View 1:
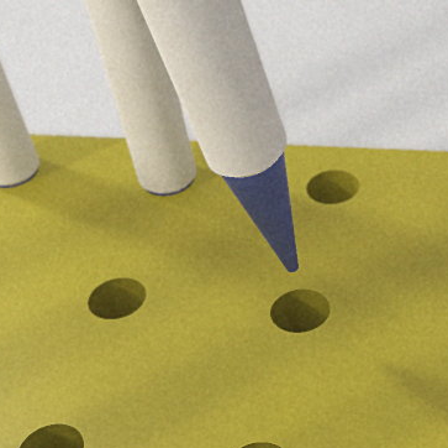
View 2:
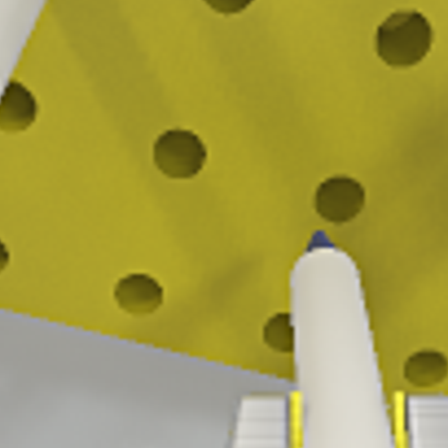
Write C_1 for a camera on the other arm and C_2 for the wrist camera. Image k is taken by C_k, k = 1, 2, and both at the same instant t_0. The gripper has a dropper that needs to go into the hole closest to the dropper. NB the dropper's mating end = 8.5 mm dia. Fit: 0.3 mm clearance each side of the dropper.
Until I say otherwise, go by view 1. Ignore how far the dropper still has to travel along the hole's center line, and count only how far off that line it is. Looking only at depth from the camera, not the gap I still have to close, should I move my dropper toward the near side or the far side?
Toward the far side.

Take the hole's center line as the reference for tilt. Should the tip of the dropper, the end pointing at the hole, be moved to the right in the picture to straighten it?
No

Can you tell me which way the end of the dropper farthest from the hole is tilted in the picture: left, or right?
Left
